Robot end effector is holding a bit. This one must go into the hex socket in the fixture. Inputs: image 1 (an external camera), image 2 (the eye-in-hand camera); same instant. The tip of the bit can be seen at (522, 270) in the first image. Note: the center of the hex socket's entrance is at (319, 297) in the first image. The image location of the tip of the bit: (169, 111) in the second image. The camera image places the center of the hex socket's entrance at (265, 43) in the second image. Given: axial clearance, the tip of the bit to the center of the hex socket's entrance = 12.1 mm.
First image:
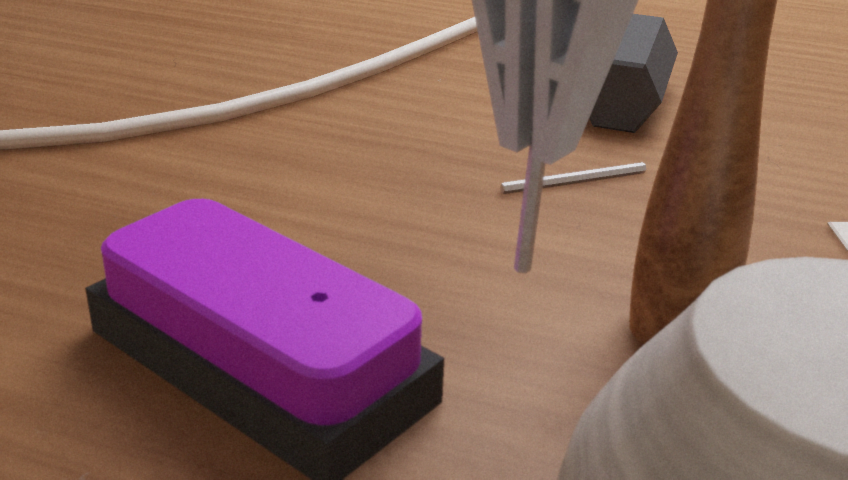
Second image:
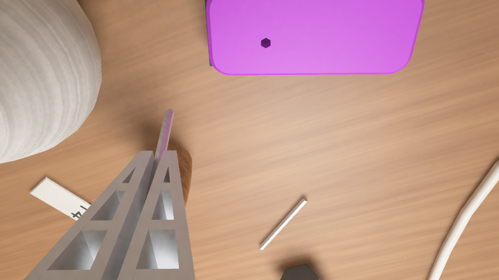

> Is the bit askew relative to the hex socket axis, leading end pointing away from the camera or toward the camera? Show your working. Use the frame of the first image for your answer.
If it were straight, the bit would be seen about 57° from end-on
It's seen about 63° from end-on
Its tail end leans 63 - 57 = 6° away from the camera, so its leading end points toward the camera
Answer: toward
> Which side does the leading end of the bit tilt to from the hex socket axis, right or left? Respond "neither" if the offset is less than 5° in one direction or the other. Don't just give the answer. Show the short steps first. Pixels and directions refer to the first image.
Leading end at (522, 270)
20 mm back along its center line: (534, 176)
If it were straight, that would be at (530, 180)
The difference has a component of 4.6 px right
At about 5.32 px/mm, that's 4.6 / 5.32 = 0.9 mm
Its tail end leans asin(0.9 / 20) = 3° that way, so its leading end points left
Answer: neither
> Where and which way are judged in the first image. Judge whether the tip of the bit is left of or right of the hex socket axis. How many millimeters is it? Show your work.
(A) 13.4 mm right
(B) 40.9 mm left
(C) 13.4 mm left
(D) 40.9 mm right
Leading end at (522, 270), hex socket at (319, 297)
Gap along the axis ≈ 12.1 mm
Pushed straight in, it lands at (517, 319)
Its miss has a component of 198.4 px right
Scale that way ≈ 4.85 px/mm
Offset = 198.4 / 4.85 = 40.9 mm
Answer: D
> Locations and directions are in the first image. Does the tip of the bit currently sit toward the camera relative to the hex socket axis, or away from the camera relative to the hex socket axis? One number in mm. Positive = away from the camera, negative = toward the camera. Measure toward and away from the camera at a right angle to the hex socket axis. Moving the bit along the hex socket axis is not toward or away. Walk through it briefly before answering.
The first image: leading end at (522, 270), hex socket at (319, 297)
The second image: leading end at (169, 111), hex socket at (265, 43)
Let g be the gap along the axis, d the offset away from the first image's camera, and s the offset to the right in the first image
s ≈ 40.9 mm
In the first image it looks 3.9 mm out along the axis: 0.82 g + 0.56 d - 0.07 s = 3.9
In the second image it looks -37.6 mm across the axis (right is positive): 0.54 d - 0.84 s = -37.6
Solving: g = 12.4 mm, d = -6.0 mm
Answer: -6.0
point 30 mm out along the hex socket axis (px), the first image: (315, 168)
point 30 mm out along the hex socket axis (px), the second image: (269, 81)
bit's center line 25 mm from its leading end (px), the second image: (159, 159)
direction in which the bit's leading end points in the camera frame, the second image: [-0.03, -0.66, 0.75]
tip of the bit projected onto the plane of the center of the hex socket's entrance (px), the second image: (174, 95)
